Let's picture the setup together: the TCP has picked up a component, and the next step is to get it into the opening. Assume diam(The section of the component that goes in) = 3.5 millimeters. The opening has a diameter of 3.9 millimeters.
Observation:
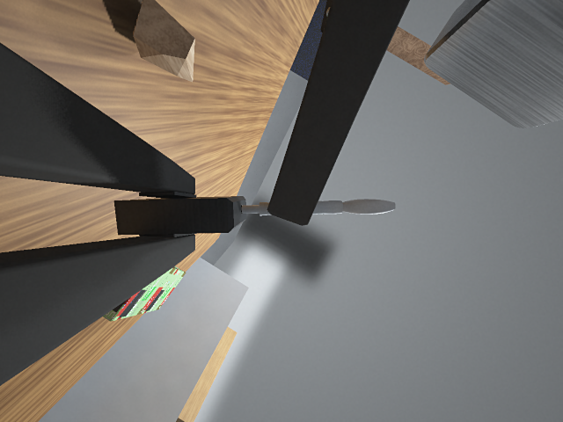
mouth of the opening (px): [241, 209]
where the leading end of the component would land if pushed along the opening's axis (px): [240, 209]
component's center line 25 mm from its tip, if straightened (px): [299, 208]
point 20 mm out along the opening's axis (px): [286, 208]
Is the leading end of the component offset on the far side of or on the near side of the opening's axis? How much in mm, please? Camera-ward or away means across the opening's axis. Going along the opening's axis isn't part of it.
2.9 mm to the near side
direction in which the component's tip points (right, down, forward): [-1.00, 0.02, 0.04]
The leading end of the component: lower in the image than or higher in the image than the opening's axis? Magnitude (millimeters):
0.1 mm lower
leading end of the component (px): [242, 209]
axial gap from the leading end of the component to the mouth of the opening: 0.8 mm
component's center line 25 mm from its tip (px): [299, 208]
